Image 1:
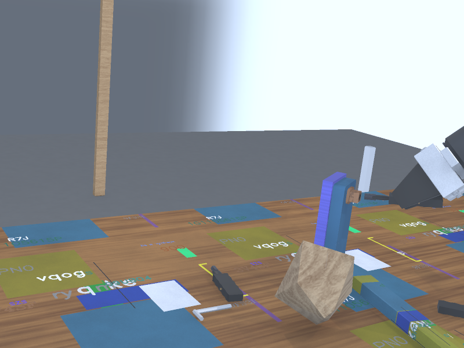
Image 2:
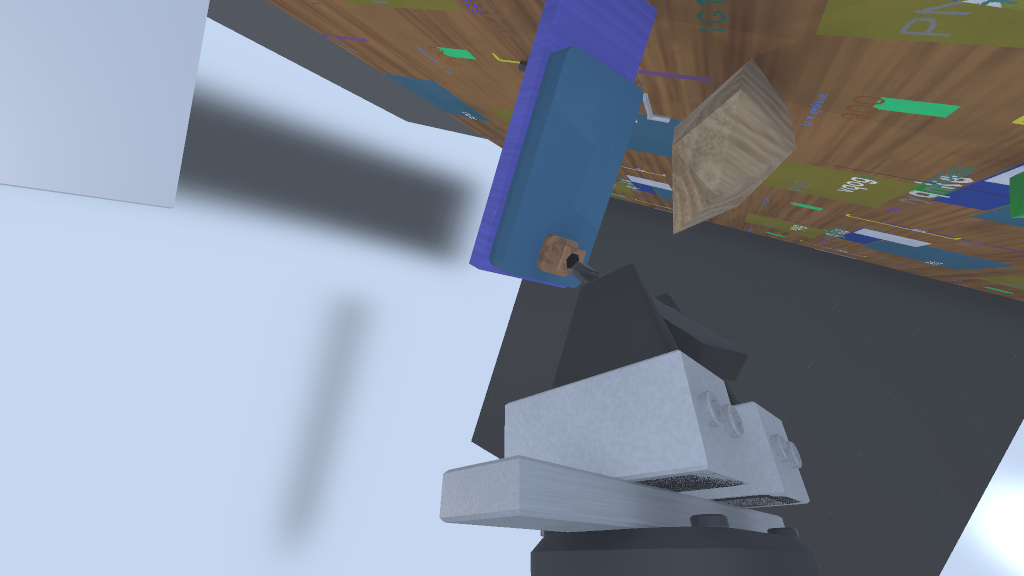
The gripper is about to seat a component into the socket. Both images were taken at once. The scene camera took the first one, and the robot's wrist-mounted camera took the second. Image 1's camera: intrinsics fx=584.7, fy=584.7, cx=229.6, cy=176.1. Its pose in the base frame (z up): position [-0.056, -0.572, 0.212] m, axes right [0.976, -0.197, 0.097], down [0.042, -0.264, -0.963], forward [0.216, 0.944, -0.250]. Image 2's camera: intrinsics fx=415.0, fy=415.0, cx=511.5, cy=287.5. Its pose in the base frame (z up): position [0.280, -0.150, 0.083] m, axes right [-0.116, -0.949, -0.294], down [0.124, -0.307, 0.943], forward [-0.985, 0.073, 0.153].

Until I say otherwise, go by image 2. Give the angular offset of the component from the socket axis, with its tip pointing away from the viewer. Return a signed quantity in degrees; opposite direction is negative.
9.8
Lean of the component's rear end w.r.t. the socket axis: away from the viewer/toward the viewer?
toward
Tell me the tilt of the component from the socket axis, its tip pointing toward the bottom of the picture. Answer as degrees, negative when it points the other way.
-6.4
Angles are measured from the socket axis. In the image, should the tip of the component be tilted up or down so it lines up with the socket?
down
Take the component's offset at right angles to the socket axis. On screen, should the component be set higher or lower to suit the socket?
higher
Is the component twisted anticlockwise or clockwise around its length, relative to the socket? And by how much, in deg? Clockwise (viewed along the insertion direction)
anticlockwise, 0.2°
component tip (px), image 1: (364, 196)
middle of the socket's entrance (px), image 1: (359, 197)
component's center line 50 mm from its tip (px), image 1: (430, 201)
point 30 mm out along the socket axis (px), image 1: (397, 205)
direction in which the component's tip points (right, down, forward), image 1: [-0.96, -0.07, 0.28]
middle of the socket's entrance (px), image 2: (572, 261)
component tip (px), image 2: (578, 268)
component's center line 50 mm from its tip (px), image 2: (689, 342)
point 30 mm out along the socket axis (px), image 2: (644, 288)
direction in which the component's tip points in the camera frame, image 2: [-0.31, -0.34, 0.88]
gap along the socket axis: 4 mm
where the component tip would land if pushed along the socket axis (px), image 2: (571, 266)
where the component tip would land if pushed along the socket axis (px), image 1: (360, 195)
